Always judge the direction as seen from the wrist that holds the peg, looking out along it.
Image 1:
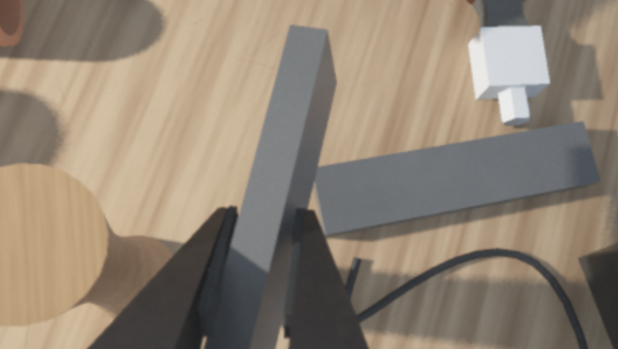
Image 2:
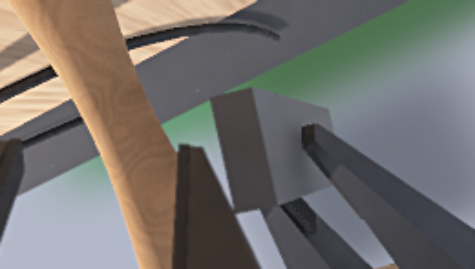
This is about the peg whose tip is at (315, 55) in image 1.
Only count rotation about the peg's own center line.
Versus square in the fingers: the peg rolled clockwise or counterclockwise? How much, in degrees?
counterclockwise, 6°

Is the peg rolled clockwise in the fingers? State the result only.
no
